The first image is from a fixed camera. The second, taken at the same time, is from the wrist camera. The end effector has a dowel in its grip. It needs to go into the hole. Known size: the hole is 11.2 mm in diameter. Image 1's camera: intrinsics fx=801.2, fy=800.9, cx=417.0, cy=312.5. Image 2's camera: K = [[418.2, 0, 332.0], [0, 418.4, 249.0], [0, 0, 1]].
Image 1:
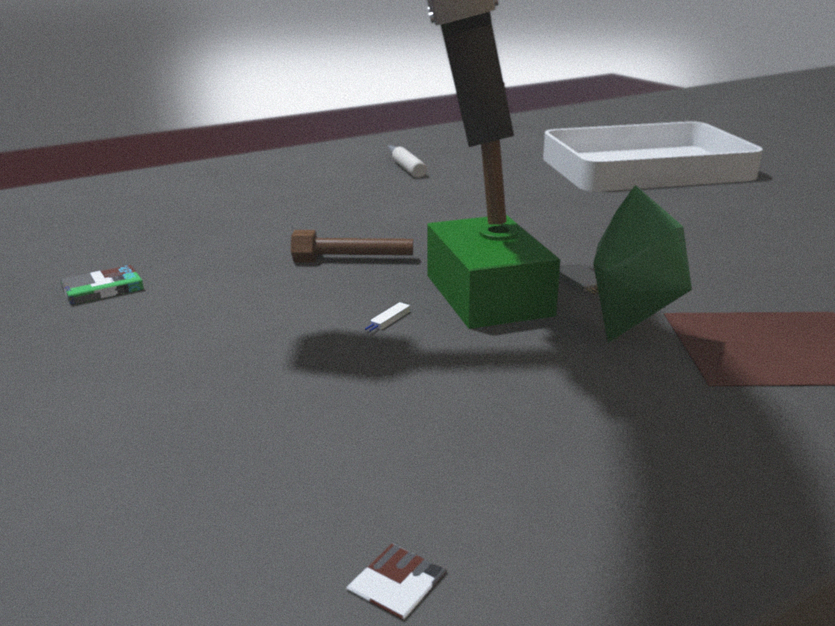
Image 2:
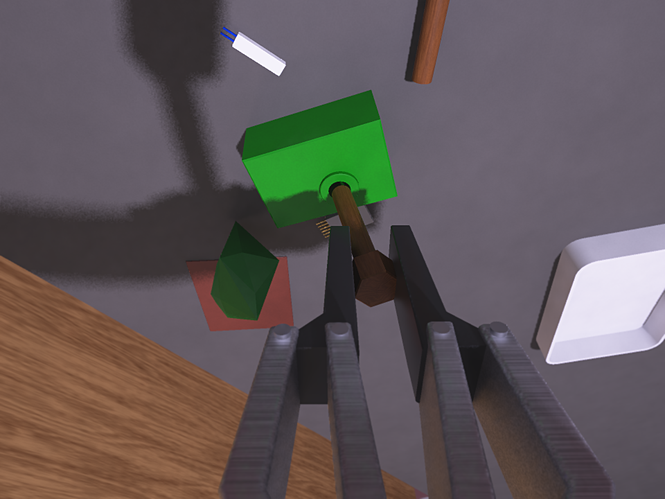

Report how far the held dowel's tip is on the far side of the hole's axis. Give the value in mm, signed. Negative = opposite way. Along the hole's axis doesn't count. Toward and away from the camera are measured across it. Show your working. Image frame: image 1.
Image 1: tip at (497, 222), hole at (498, 229)
Image 2: tip at (341, 193), hole at (339, 190)
Let g be the gap along the axis, d the offset away from image 1's camera, and s the offset to the right in image 1
s ≈ -0.8 mm
In image 1 it looks 3.6 mm out along the axis: 0.94 g + 0.34 d = 3.6
In image 2 it looks 0.6 mm across the axis (right is positive): 0.97 d - 0.23 s = 0.6
Solving: g = 3.7 mm, d = 0.4 mm
Answer: 0.4
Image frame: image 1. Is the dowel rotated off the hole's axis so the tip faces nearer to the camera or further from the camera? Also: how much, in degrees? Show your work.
If it were straight, the dowel would be seen about 70° from end-on
It's seen about 76° from end-on
Its tail end leans 76 - 70 = 6° further from the camera, so its tip points nearer to the camera
Answer: Nearer, 6°
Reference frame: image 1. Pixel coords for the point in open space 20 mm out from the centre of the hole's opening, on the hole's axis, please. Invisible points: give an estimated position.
(500, 191)
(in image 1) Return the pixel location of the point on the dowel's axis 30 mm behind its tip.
(492, 163)
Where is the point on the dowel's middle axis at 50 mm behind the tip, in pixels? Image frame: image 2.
(366, 258)
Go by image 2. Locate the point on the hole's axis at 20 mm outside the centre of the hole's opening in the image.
(343, 216)
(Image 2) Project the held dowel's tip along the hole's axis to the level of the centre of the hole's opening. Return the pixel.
(340, 189)
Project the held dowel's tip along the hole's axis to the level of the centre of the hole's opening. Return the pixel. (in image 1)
(497, 229)
